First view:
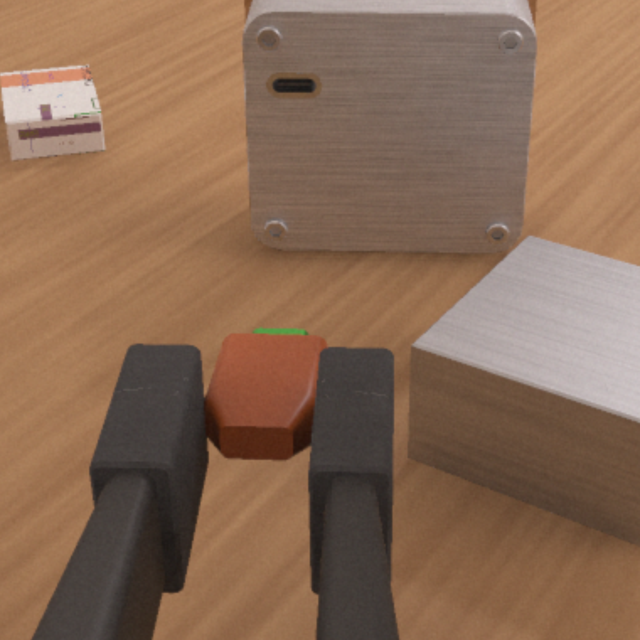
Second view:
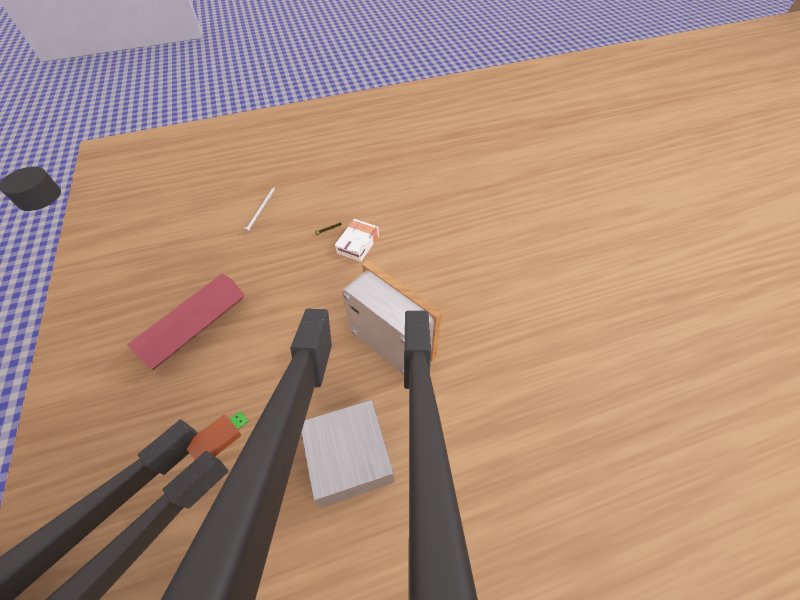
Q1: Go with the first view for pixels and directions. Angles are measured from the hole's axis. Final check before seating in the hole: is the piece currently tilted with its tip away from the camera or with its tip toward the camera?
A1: It is tilted with its tip 7° away from the camera.

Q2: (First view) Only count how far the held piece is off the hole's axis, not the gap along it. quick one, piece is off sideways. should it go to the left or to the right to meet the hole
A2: to the left

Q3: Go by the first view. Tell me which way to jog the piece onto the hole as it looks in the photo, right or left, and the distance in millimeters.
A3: Left, 4.4 millimeters

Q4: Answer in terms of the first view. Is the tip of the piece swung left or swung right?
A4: It's swung right.

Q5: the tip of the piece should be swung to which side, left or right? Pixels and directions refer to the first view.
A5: left

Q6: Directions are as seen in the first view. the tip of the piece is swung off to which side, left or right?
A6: right

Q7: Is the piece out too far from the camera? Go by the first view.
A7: Yes
